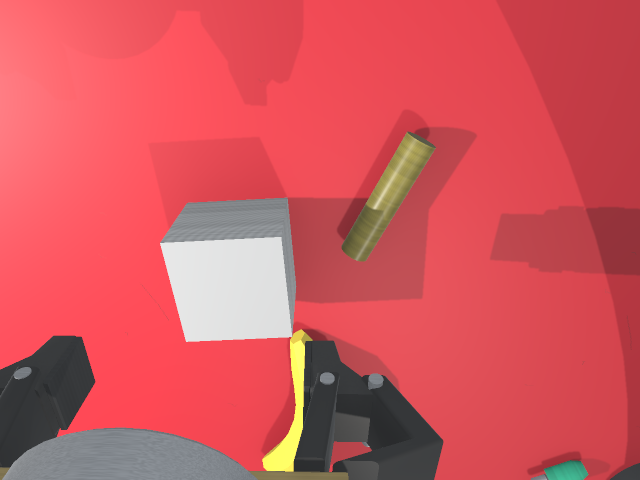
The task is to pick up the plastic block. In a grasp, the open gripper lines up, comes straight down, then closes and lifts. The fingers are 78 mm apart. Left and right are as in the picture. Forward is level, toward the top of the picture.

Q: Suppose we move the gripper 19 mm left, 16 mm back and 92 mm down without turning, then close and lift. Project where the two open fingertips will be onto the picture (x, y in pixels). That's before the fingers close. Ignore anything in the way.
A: (139, 264) and (276, 267)

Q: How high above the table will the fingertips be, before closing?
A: 18 mm

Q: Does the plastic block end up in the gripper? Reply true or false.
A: false

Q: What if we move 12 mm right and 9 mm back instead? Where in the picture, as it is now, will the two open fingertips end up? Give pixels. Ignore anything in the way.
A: (126, 376) and (336, 380)
